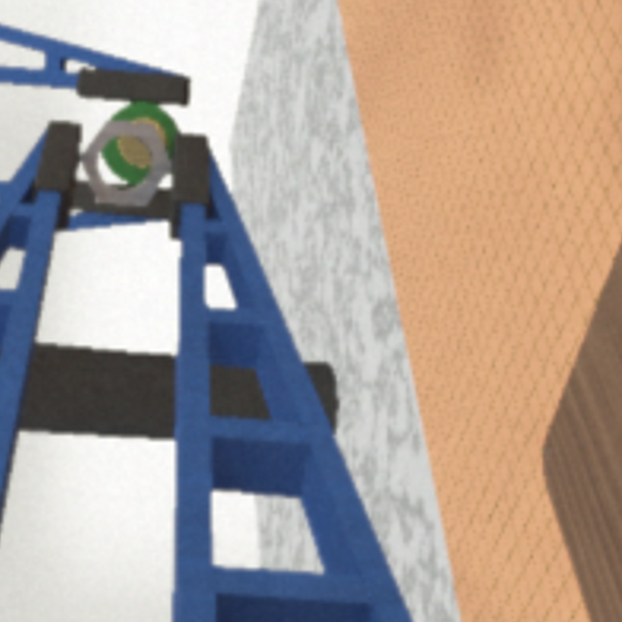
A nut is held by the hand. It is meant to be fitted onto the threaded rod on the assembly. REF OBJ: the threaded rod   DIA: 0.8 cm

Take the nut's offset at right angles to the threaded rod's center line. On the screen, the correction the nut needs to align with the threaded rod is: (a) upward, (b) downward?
(a) upward

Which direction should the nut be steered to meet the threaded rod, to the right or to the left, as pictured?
It should be steered to the right.
